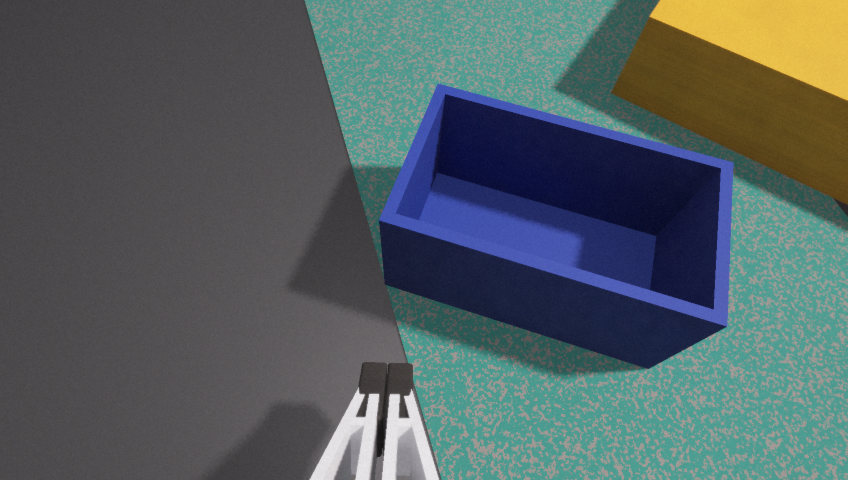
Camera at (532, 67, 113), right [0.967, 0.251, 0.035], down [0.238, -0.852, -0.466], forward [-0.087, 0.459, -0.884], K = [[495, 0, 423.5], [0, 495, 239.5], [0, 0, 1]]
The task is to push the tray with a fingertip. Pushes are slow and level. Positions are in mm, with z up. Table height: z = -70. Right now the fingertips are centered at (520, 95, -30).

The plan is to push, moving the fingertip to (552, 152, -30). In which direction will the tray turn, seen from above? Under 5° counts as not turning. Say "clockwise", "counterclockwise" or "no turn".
no turn

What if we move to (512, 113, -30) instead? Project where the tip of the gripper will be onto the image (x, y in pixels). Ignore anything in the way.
(380, 315)

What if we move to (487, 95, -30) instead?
(280, 351)
